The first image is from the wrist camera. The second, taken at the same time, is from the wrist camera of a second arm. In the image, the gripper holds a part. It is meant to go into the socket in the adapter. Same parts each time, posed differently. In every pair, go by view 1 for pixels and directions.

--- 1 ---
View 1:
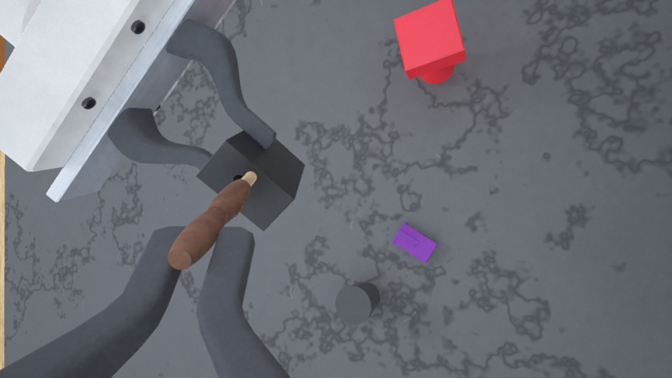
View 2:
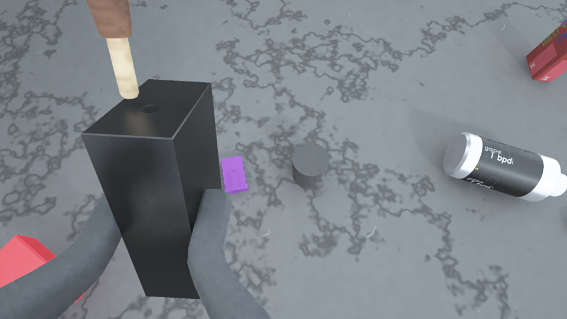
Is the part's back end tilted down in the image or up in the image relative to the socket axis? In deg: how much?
1° down
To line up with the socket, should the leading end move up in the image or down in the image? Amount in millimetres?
2.2 mm down
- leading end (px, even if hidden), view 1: (251, 176)

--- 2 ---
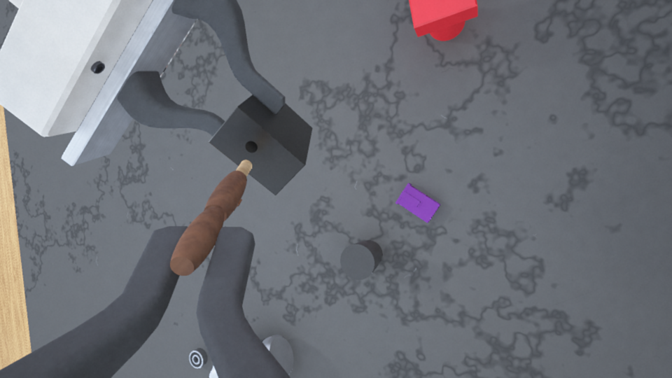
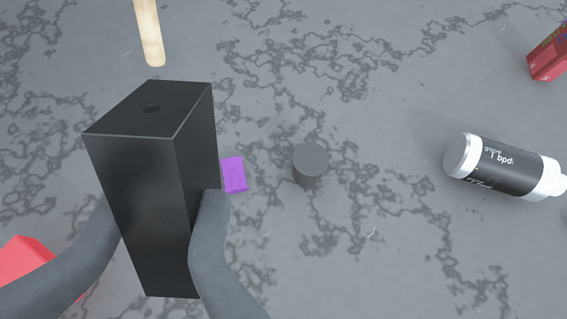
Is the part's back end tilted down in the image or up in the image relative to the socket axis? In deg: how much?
0°
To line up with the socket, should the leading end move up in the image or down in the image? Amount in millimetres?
3.5 mm up
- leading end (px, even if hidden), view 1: (246, 164)

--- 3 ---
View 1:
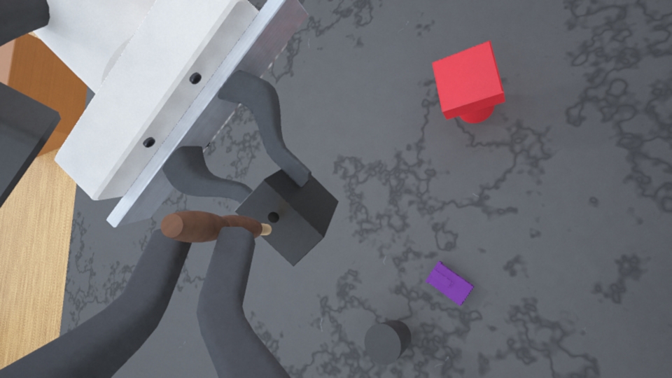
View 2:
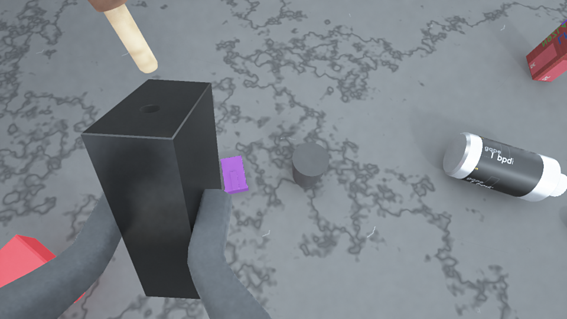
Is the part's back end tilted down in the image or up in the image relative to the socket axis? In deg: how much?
20° up
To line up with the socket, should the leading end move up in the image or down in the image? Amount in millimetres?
1.9 mm up
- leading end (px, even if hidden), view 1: (266, 229)

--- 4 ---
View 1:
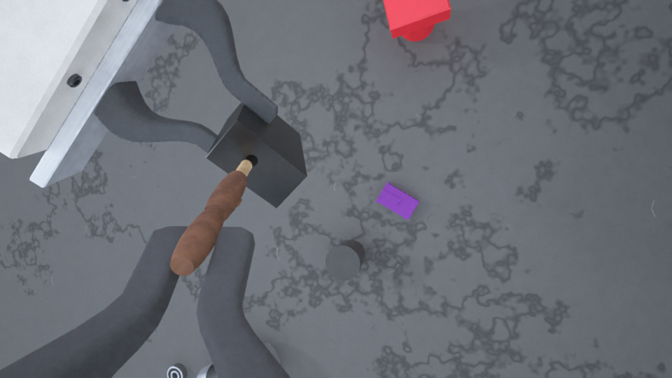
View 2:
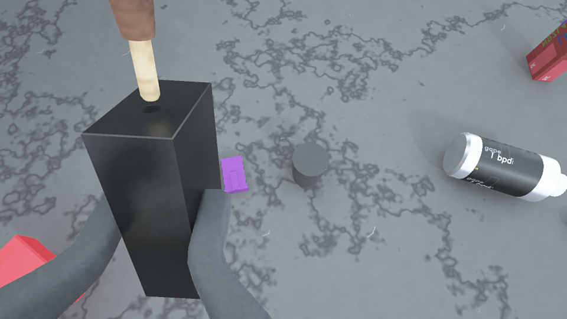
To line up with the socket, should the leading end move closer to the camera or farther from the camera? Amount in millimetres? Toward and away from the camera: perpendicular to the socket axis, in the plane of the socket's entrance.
0.7 mm closer
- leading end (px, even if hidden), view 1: (246, 164)
